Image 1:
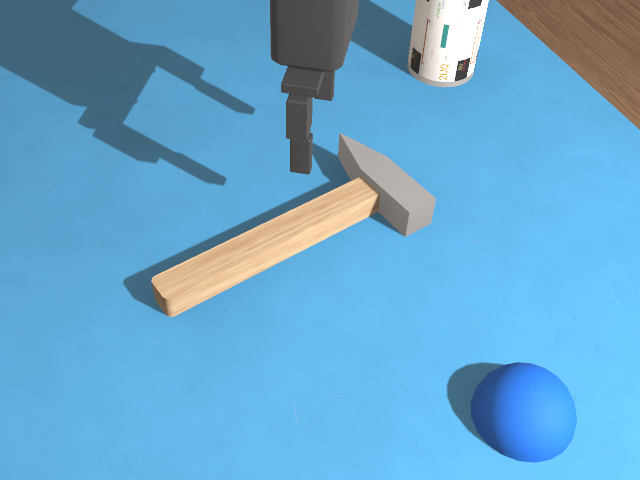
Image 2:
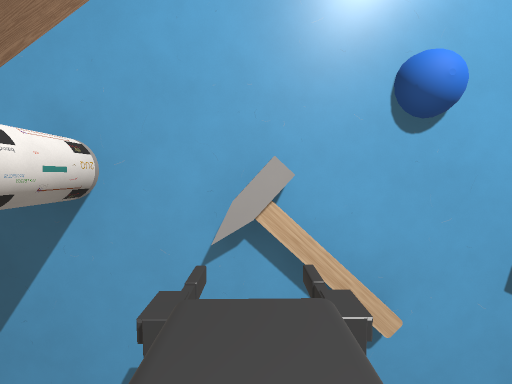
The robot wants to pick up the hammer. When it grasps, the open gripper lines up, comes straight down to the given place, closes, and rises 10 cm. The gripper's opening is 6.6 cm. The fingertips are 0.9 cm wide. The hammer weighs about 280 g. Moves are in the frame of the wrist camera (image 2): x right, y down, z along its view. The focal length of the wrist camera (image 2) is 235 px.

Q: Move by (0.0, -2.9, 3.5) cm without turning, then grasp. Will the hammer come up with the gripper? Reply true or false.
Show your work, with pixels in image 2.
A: Open fingertips: (214, 224) and (294, 224)
Their height above the table: 1.1 cm
Way in: a finger hits the hammer at (303, 231).
Answer: false

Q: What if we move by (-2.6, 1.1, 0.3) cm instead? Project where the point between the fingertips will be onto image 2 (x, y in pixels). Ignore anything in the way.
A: (217, 288)

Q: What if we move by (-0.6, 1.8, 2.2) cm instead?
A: (247, 287)
